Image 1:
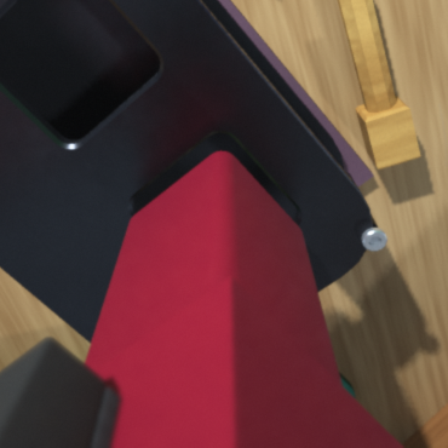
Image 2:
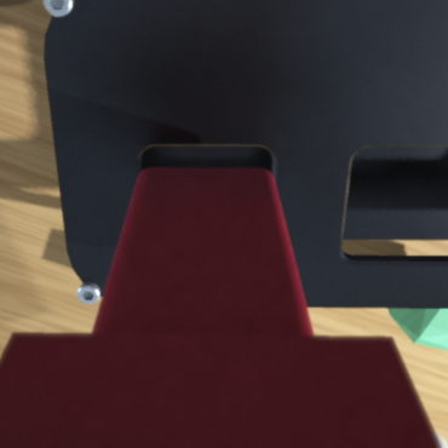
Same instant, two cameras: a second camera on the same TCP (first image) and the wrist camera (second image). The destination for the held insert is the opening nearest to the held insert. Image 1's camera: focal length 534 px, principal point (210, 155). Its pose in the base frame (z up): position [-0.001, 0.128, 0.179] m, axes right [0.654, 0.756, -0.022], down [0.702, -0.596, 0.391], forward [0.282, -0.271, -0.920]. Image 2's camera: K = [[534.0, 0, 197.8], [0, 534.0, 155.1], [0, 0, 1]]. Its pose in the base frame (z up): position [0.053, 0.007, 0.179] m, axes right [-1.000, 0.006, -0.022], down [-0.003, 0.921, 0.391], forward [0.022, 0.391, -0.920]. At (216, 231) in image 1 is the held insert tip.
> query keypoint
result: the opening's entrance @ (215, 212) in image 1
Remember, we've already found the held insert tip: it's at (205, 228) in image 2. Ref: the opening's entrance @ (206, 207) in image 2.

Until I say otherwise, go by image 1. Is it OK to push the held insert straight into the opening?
Yes. It's lined up and straight, so slide it straight in.
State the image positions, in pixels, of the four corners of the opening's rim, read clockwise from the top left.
(124, 205), (222, 127), (305, 218), (208, 286)
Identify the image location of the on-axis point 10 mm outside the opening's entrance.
(214, 230)
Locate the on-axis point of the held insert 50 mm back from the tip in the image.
(212, 380)
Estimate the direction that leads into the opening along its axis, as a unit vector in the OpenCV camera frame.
[0.02, -0.39, 0.92]
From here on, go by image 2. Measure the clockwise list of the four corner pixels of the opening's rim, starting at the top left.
(139, 147), (274, 147), (268, 262), (145, 261)
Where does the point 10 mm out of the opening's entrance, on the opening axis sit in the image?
(206, 225)
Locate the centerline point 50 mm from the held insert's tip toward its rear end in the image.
(203, 375)
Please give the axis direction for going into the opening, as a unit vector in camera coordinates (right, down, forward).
[0.02, -0.39, 0.92]
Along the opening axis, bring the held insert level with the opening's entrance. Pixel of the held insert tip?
(205, 208)
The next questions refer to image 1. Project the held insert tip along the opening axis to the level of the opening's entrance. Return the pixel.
(216, 211)
